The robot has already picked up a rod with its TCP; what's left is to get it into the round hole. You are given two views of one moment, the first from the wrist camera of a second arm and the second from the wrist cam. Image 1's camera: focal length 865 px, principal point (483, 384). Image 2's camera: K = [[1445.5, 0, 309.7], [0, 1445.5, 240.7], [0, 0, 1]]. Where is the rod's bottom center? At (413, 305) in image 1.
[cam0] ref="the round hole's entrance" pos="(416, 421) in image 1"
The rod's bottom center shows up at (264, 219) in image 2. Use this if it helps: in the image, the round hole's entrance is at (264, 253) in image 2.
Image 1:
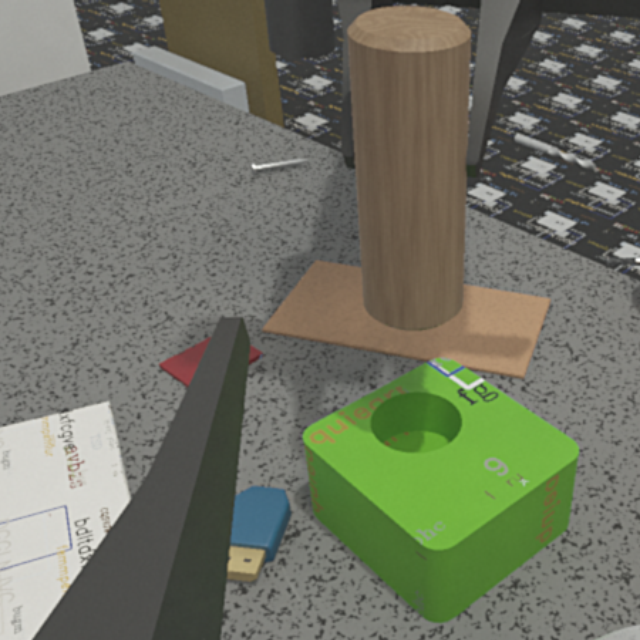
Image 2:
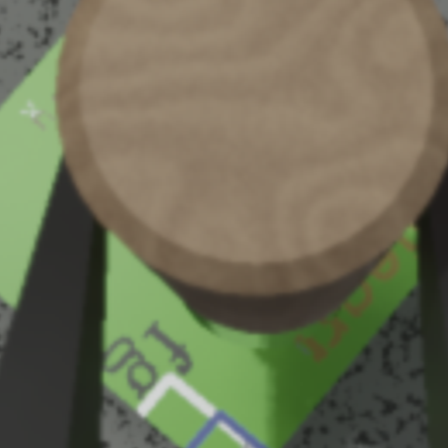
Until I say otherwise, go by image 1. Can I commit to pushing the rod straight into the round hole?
Yes. It's lined up and straight, so guide it straight in.
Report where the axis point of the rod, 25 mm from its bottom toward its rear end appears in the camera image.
(412, 226)
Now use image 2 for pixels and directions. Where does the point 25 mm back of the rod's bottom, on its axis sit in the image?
(263, 191)
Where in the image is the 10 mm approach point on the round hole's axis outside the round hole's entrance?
(264, 246)
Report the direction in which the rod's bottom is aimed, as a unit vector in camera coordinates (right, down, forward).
[-0.02, 0.10, 0.99]
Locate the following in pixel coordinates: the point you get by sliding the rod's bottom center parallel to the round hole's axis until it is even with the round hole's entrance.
(264, 253)
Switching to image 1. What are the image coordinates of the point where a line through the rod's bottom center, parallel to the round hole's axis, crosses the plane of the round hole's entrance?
(416, 421)
